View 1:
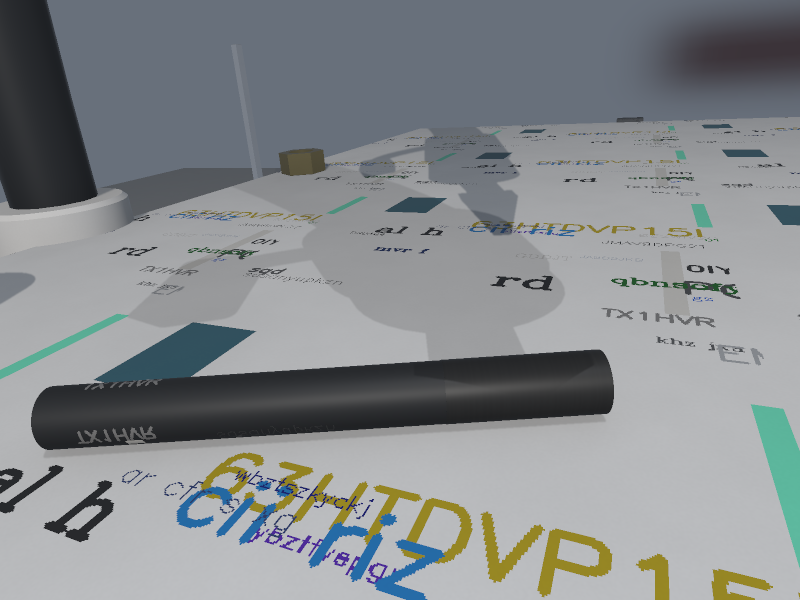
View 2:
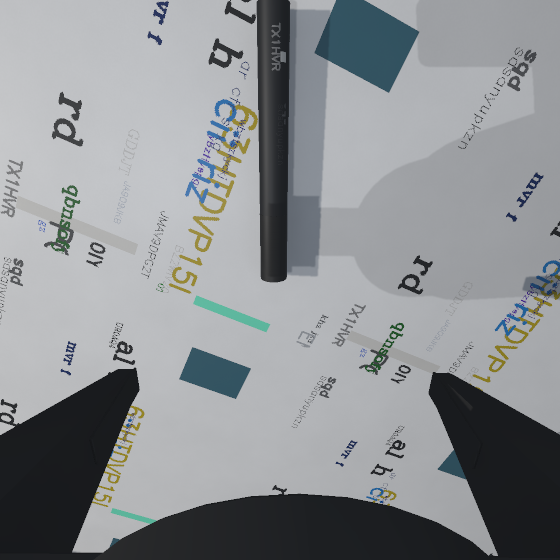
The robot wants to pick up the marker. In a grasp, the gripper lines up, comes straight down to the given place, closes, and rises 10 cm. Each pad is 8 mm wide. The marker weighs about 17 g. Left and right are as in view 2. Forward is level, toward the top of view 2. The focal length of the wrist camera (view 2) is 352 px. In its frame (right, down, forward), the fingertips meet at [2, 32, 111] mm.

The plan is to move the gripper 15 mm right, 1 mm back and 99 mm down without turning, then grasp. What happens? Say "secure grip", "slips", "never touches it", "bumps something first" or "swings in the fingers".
never touches it

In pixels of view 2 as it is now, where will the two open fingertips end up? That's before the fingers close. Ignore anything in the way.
[228, 270] and [387, 273]

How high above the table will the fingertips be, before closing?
22 mm

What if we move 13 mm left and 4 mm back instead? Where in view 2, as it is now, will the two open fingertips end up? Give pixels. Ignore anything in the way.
[98, 388] and [387, 392]

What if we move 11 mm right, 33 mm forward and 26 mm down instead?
[185, 254] and [448, 258]
